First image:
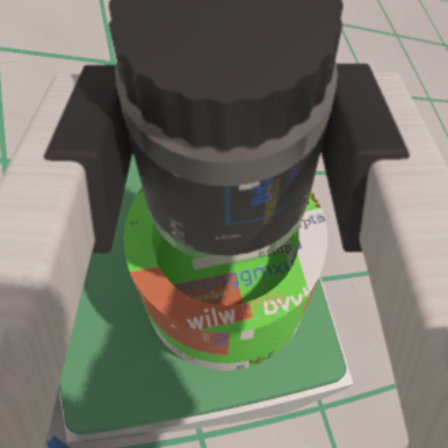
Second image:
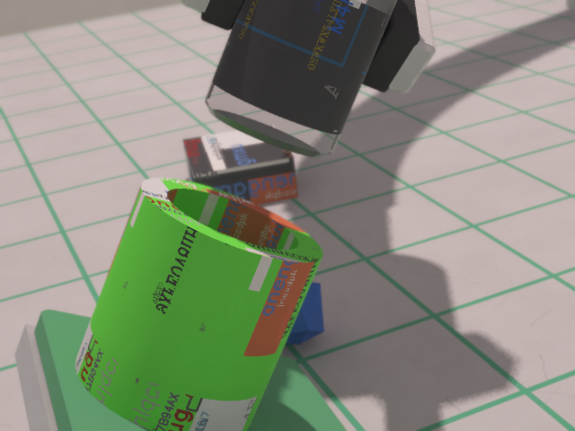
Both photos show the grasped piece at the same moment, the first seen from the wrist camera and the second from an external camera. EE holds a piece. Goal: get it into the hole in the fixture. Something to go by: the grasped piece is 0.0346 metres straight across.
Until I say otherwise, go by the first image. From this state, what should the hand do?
It's lined up and straight, so slide it straight in.

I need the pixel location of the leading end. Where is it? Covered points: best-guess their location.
x=227, y=191

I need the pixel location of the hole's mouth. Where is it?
x=225, y=234

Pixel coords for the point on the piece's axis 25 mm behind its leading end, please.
x=226, y=131

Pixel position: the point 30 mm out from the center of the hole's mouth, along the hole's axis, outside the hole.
x=225, y=180

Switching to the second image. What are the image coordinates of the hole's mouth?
x=233, y=218

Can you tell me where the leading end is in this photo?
x=266, y=133

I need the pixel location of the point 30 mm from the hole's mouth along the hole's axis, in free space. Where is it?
x=276, y=110

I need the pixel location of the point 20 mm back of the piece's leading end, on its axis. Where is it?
x=296, y=58

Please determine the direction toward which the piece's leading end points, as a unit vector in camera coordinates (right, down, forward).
[-0.38, 0.90, 0.22]

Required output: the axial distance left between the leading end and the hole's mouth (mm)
23.7

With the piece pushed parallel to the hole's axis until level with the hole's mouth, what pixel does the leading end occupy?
x=232, y=218

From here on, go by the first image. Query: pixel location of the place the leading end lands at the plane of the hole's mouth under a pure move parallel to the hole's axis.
x=227, y=232
